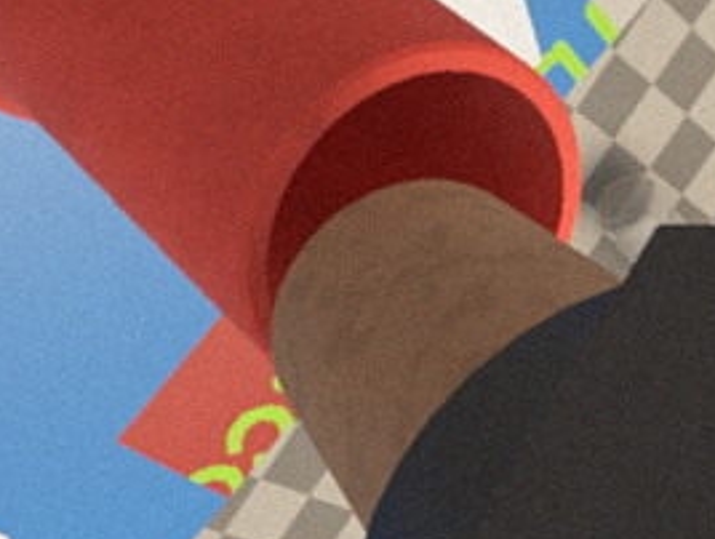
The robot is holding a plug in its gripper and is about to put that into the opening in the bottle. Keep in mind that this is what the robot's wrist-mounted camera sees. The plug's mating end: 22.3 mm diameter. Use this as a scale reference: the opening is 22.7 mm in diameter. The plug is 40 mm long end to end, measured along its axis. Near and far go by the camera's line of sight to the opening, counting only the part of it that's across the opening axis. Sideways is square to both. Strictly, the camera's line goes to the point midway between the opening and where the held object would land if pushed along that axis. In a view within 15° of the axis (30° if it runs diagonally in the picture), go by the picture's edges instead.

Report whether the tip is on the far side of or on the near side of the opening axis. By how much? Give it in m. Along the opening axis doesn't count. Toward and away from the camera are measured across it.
near side, 0.0005 m
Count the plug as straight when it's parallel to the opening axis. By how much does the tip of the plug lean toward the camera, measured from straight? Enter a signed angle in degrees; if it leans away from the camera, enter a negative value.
-8°
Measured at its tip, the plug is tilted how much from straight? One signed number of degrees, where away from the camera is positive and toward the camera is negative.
+8°
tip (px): (414, 321)
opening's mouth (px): (424, 236)
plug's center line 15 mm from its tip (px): (525, 436)
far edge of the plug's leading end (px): (500, 395)
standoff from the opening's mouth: 0.0050 m
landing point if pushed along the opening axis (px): (373, 283)
